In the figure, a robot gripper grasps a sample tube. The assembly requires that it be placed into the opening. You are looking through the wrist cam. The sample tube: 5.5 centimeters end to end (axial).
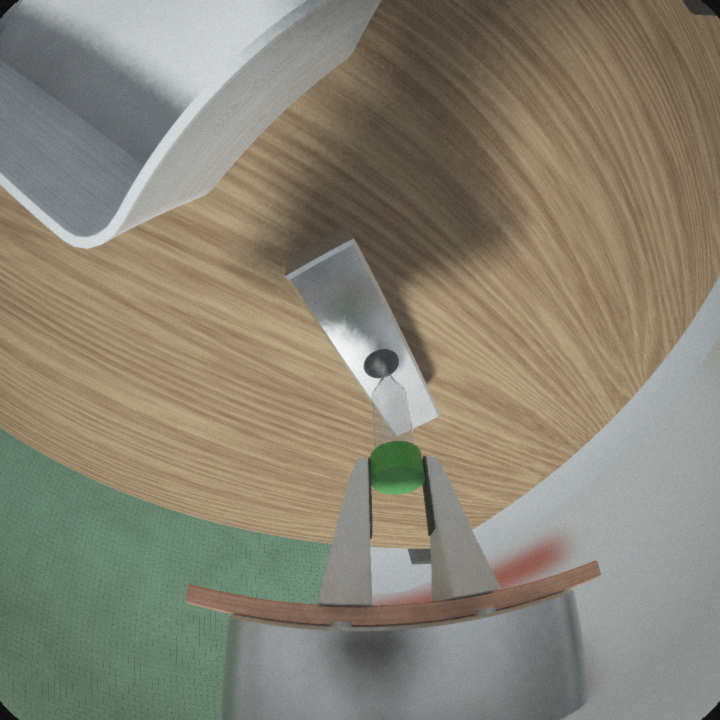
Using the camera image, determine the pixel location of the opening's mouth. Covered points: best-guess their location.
x=381, y=364

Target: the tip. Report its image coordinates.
x=386, y=376

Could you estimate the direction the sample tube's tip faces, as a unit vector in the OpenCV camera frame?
[0.00, -0.59, 0.81]

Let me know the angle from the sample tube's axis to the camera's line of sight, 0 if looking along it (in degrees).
39

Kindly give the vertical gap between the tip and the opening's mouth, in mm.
1

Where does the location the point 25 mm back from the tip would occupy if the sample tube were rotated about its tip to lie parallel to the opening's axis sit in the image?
x=401, y=415

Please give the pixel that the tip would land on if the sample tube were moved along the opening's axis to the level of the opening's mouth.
x=386, y=374

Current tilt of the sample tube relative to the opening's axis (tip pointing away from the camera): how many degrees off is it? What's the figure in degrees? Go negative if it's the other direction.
3

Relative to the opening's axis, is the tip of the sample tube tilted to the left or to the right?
Right

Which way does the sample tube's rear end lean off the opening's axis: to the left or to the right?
Left

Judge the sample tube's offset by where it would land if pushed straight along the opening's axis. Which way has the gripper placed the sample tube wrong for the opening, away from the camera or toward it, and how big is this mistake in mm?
Away from the camera, 7 mm.

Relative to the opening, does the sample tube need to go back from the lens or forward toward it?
Forward toward the lens, 7 mm.
